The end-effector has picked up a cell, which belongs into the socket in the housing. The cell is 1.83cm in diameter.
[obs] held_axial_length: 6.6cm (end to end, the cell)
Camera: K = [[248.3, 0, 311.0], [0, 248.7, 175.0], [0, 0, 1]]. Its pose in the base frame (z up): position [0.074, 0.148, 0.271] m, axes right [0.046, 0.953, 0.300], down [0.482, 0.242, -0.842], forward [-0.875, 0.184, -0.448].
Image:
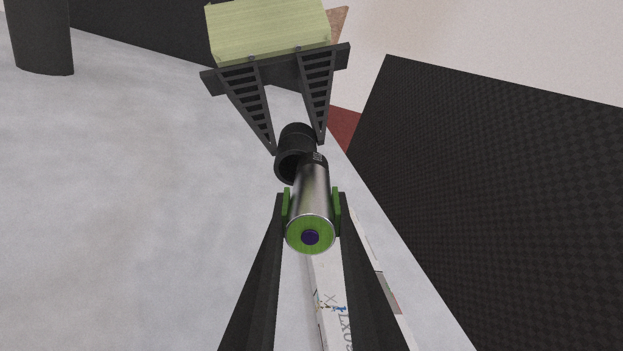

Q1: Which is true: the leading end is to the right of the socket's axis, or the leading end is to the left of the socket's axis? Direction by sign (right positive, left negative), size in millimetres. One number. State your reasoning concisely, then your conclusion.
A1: Leading end at [312, 166], socket at [295, 169]
Gap along the axis ≈ 2.6 mm
Pushed straight in, it lands at [312, 163]
Its miss has a component of 16.9 px right
Scale that way ≈ 1.66 px/mm
Offset = 16.9 / 1.66 = 10.2 mm
Final answer: 10.2
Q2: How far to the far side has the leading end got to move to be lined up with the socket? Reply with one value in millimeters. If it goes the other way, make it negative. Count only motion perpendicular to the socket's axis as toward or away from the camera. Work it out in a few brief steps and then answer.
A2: Leading end at [312, 166], socket at [295, 169]
Gap along the axis ≈ 2.6 mm
Pushed straight in, it lands at [312, 163]
Its miss has a component of 6.0 px to the near side
Scale that way ≈ 1.39 px/mm
Offset = 6.0 / 1.39 = 4.3 mm
Final answer: 4.3
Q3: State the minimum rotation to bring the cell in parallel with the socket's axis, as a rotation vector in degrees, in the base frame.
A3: [1, 10, 5]
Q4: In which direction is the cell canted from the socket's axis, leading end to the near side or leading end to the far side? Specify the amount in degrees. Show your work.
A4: If it were straight, the cell would be seen about 33° from end-on
It's seen about 22° from end-on
Its rear end leans 33 - 22 = 11° to the near side, so its leading end points to the far side
Final answer: Far side, 11°
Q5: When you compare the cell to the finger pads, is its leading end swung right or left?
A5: Right
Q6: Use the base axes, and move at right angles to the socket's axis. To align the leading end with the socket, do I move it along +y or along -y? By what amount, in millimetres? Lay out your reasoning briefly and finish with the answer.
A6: Move right ≈ -10.2 mm, along [0.03, 0.96, 0.26]
Move to the far side ≈ 4.3 mm, along [-0.12, 0.27, -0.96]
y: -10.2 × 0.96 + 4.3 × 0.27 = -8.6 mm
Final answer: -y, 8.6 mm
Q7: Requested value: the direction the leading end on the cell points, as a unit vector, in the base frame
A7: [-0.99, 0.09, -0.05]
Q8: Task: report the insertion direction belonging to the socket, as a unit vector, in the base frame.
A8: [-0.99, 0.00, 0.12]
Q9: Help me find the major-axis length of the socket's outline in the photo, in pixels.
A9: 34 px
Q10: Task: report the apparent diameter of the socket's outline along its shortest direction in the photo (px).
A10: 28 px
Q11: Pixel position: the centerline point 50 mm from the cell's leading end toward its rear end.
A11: [311, 212]
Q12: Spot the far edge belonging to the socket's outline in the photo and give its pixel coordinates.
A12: [295, 182]
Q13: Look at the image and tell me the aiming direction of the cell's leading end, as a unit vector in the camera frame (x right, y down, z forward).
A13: [0.02, -0.41, 0.91]
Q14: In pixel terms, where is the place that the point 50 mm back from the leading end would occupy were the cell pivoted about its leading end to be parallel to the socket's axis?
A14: [314, 230]
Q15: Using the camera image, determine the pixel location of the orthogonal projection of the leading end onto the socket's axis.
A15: [295, 171]
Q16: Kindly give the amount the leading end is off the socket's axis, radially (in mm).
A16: 11.1 mm
